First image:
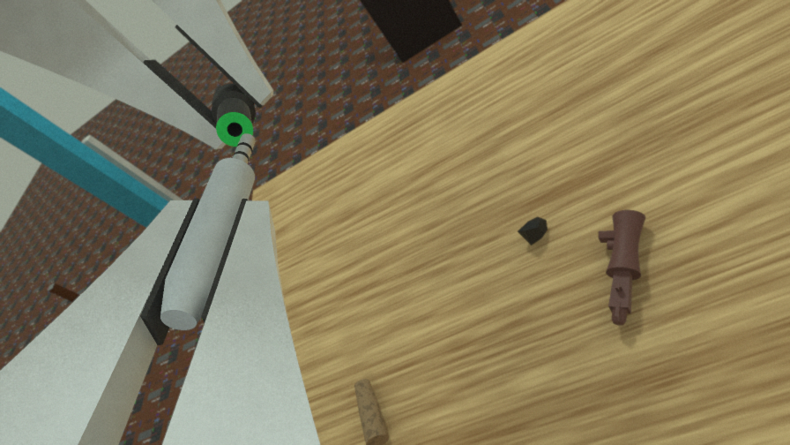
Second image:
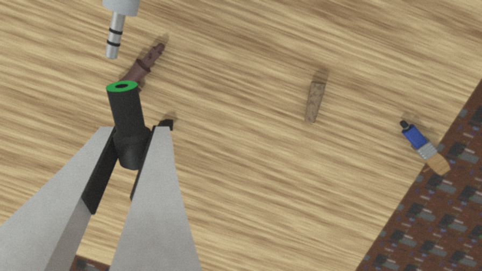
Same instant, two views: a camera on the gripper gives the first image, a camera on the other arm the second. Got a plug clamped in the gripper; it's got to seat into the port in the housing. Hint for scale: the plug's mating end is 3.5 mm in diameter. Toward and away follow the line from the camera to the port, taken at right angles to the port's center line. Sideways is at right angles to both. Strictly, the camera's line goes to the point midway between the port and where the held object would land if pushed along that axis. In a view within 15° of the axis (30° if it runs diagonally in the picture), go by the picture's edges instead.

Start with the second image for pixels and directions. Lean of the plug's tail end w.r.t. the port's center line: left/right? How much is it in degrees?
right, 21 degrees
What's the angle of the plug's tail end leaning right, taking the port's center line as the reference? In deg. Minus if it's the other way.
21
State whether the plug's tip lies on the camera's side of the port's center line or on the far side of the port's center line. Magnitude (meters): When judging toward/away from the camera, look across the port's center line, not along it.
far side, 0.003 m
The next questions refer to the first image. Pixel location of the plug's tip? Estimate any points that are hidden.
(248,138)
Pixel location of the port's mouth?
(234,129)
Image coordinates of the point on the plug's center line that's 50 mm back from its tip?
(184,306)
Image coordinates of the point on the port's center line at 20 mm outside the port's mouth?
(236,156)
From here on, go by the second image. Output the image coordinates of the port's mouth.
(121,86)
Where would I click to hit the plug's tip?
(110,57)
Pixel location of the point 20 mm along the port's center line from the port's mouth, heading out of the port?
(105,14)
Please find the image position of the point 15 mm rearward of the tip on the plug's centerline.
(120,5)
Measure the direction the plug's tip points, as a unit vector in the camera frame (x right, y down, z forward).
[-0.38, 0.80, 0.46]
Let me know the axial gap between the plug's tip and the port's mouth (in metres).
0.008 m
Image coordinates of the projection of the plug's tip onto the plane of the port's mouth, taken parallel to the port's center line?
(116,83)
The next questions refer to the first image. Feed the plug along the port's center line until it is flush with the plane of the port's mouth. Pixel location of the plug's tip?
(247,128)
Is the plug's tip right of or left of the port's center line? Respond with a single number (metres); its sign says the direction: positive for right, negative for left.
0.003
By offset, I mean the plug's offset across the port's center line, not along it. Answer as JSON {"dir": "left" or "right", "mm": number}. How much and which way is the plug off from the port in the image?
{"dir": "right", "mm": 3}
